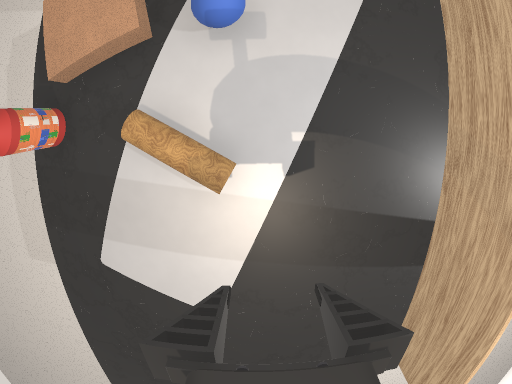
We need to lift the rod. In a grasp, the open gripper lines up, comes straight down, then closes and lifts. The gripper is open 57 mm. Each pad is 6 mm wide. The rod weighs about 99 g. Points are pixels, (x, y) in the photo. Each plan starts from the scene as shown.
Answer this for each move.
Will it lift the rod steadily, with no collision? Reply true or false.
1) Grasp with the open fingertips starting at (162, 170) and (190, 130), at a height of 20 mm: true
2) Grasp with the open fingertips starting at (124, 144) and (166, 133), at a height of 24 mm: false
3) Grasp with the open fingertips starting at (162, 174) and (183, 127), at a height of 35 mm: false
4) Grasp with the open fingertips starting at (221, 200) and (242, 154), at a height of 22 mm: false
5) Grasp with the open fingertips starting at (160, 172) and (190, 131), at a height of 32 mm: false
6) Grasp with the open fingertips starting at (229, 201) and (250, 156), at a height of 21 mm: false
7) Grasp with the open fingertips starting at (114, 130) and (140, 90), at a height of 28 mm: false
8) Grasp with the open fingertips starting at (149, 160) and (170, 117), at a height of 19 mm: true
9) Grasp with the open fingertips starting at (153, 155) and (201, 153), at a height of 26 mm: false
